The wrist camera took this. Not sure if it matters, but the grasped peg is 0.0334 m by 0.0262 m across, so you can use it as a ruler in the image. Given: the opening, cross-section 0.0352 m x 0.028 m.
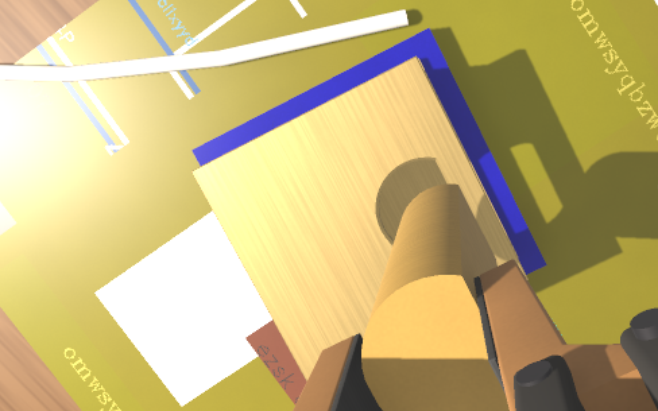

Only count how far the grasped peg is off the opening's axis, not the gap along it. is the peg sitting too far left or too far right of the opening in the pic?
too far right
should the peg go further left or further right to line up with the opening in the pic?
further left
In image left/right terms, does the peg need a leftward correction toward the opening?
Yes
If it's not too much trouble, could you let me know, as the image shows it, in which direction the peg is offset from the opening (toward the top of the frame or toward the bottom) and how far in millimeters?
Toward the bottom of the frame, 3.5 mm
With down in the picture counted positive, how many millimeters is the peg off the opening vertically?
3.5 mm
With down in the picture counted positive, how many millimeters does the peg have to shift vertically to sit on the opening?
-3.5 mm
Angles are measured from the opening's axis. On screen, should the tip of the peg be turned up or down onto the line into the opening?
down
